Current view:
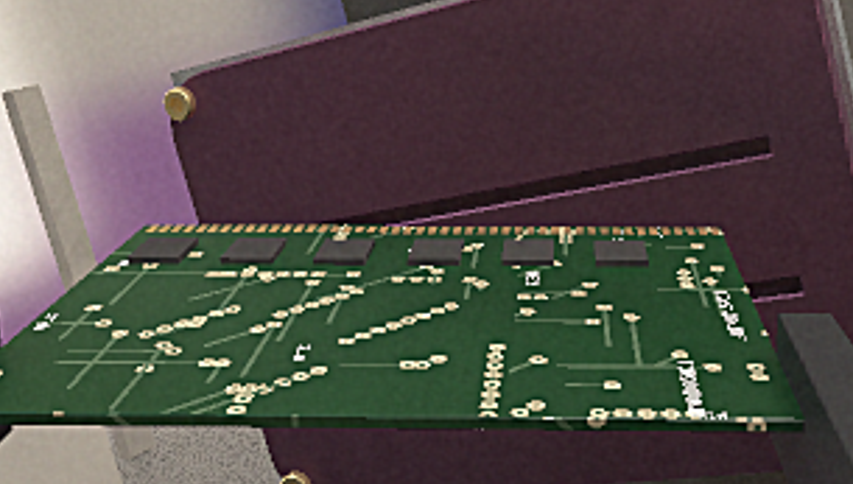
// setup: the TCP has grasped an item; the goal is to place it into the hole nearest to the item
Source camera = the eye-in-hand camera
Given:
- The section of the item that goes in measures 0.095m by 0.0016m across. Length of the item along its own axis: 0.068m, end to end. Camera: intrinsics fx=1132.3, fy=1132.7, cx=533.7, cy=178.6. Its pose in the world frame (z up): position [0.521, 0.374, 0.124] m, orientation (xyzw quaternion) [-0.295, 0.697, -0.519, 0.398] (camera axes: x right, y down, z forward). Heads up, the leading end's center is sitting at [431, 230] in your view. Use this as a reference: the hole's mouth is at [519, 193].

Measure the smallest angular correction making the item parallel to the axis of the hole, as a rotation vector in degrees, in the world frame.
[5, 4, -18]
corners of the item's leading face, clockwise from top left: [160, 224], [704, 227], [704, 236], [161, 233]
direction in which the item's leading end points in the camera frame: [0.02, -0.26, 0.96]
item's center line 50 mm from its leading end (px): [386, 355]

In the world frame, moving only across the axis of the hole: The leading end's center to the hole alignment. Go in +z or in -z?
-z

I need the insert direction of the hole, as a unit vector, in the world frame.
[0.60, -0.80, 0.00]
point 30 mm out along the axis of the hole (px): [454, 236]

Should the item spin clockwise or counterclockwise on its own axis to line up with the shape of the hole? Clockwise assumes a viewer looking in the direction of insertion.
counterclockwise

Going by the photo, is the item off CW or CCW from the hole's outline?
It's off 16° CW.
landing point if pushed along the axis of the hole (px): [502, 185]
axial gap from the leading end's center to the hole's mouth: 3.2 cm

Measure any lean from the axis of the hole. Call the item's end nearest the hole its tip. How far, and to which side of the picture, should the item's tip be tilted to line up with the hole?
19° to the right

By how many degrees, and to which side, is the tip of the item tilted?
19° to the left

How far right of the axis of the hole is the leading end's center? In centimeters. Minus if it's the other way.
-0.3
